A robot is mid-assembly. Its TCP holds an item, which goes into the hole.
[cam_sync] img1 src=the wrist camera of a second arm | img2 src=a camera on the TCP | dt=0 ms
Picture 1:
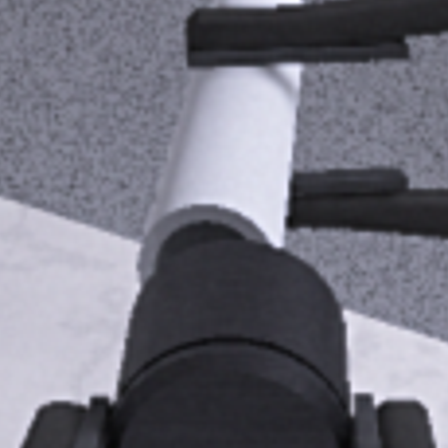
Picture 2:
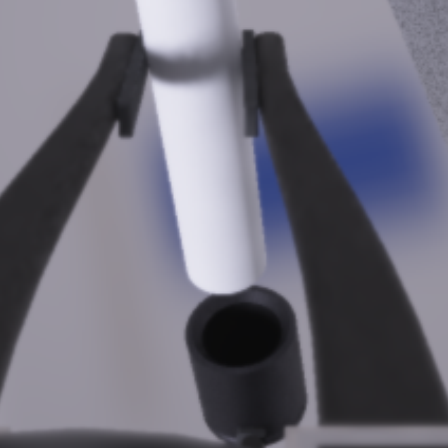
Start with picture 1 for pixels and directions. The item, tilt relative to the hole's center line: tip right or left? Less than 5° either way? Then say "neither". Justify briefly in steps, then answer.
Tip at [207, 271]
50 mm back along its center line: [235, 132]
If it were straight, that would be at [223, 122]
The difference has a component of 13.1 px right
At about 6.52 px/mm, that's 13.1 / 6.52 = 2.0 mm
Its tail end leans asin(2.0 / 50) = 2° that way, so its tip points left
So: neither
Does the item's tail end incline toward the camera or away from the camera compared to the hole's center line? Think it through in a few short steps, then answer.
Tip at [207, 271]
50 mm back along its center line: [235, 132]
If it were straight, that would be at [223, 122]
The difference has a component of 8.7 px away from the camera
At about 6.23 px/mm, that's 8.7 / 6.23 = 1.4 mm
Its tail end leans asin(1.4 / 50) = 2° that way, so its tip points toward the camera
So: Away
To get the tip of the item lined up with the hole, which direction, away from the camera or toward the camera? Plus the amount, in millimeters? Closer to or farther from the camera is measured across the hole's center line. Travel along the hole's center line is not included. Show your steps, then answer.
Picture 1: tip at [207, 271], hole at [237, 339]
Picture 2: tip at [226, 262], hole at [240, 326]
Let g be the gap along the axis, d the offset away from picture 1's camera, and s the offset to the right in picture 1
s ≈ -4.3 mm
In picture 1 it looks 8.3 mm out along the axis: 0.49 g - 0.87 d - 0.02 s = 8.3
In picture 2 it looks 13.9 mm out along the axis: 0.68 g - 0.02 d - 0.73 s = 13.9
Solving: g = 15.8 mm, d = -0.5 mm
So: Away, 0.5 mm
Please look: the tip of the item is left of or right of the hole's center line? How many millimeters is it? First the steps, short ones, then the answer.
Tip at [207, 271], hole at [237, 339]
Gap along the axis ≈ 15.8 mm
Pushed straight in, it lands at [201, 332]
Its miss has a component of 36.5 px left
Scale that way ≈ 8.51 px/mm
Offset = 36.5 / 8.51 = 4.3 mm
So: Left, 4.3 mm
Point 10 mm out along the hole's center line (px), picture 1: [240, 299]
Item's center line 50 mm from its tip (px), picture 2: [198, 77]
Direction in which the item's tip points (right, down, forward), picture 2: [0.11, 0.86, 0.50]
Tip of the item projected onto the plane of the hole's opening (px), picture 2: [236, 313]
